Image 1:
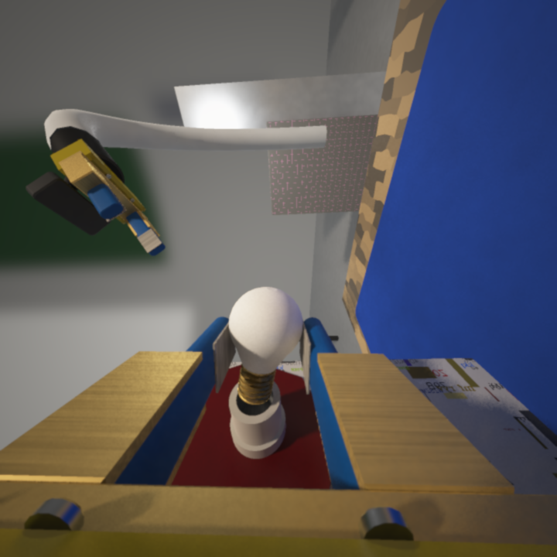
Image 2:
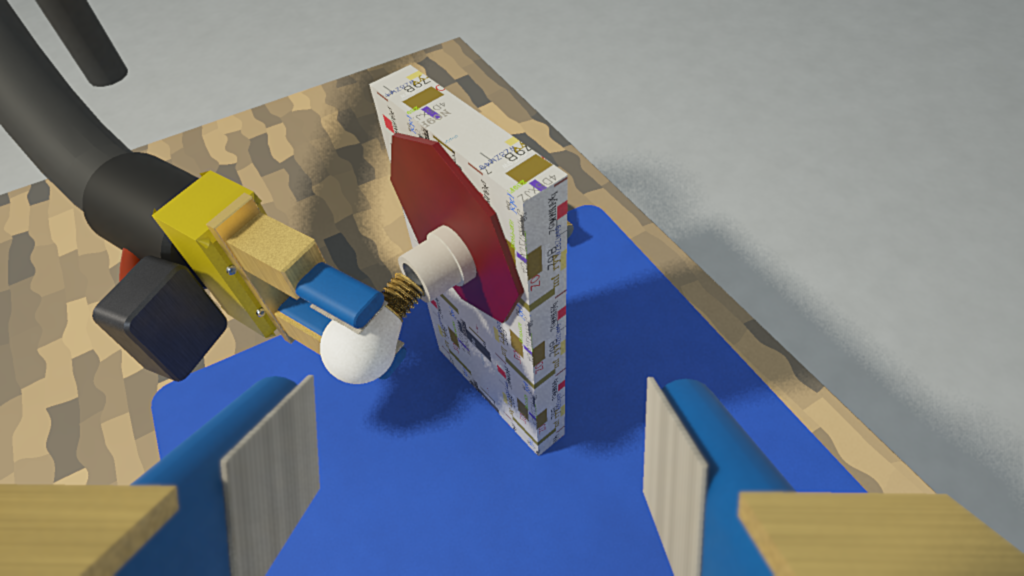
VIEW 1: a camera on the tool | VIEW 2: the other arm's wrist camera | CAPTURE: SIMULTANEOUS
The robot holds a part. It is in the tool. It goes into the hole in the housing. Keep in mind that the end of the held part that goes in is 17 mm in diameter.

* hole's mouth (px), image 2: (413, 279)
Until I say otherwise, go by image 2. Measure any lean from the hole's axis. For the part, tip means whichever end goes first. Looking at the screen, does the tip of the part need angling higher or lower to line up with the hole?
Lower
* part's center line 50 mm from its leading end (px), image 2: (339, 370)
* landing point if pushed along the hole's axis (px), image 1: (254, 395)
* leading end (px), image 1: (254, 391)
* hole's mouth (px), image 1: (254, 396)
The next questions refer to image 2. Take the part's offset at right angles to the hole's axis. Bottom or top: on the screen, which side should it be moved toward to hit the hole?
top
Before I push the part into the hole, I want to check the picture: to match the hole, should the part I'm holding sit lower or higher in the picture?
higher
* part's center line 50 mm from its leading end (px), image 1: (271, 295)
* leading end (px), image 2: (410, 283)
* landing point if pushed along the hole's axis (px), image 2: (415, 280)
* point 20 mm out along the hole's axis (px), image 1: (250, 368)
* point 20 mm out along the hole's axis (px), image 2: (377, 302)
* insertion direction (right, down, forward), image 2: [0.77, -0.52, 0.37]
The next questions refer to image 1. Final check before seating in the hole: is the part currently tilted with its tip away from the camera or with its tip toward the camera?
It is tilted with its tip 10° toward the camera.
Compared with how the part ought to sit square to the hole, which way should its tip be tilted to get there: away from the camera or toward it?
Away from the camera
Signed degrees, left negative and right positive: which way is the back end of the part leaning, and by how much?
+15°
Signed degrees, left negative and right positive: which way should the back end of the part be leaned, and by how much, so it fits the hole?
-15°
